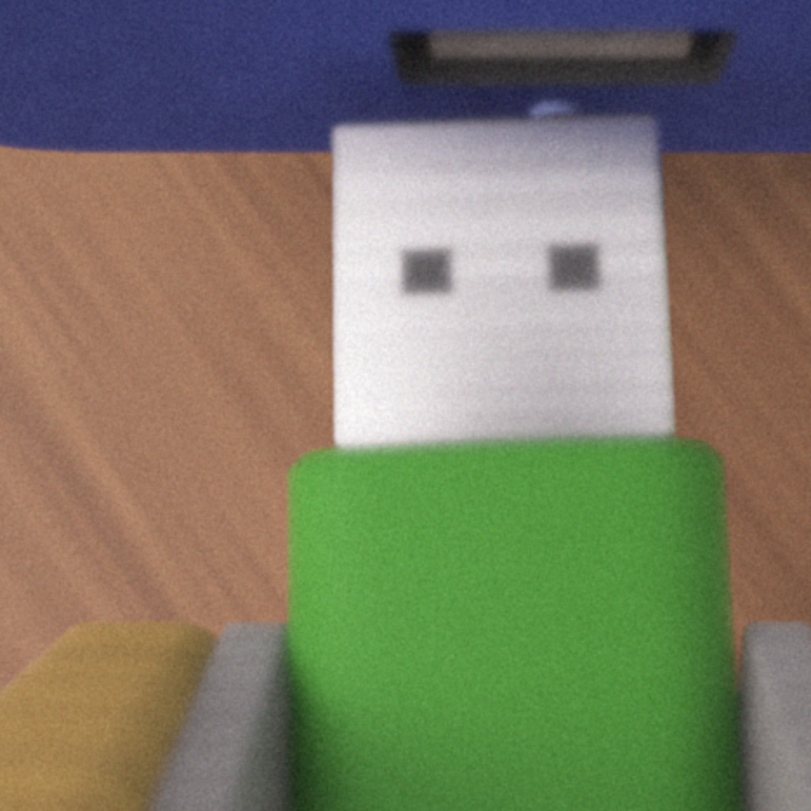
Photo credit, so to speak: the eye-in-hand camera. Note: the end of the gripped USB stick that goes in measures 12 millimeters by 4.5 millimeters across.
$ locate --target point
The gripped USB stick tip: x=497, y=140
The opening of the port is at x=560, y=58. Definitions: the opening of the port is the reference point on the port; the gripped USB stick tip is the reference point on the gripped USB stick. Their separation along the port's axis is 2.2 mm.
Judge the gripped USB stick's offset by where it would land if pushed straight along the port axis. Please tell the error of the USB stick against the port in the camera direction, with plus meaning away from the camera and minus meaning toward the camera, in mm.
+2.4 mm
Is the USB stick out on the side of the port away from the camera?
Yes
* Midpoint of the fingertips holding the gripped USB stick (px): x=517, y=775
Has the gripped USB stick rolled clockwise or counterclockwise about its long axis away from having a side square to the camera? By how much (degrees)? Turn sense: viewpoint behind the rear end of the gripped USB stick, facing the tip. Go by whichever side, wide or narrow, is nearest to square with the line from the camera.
Counterclockwise, 0.4°
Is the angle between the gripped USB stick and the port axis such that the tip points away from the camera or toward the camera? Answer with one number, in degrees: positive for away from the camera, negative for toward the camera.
0.9
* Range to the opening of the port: 4.4 cm
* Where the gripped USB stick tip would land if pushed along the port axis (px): x=497, y=84
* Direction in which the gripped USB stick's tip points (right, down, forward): [-0.03, -0.99, 0.15]
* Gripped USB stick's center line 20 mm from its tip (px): x=512, y=672
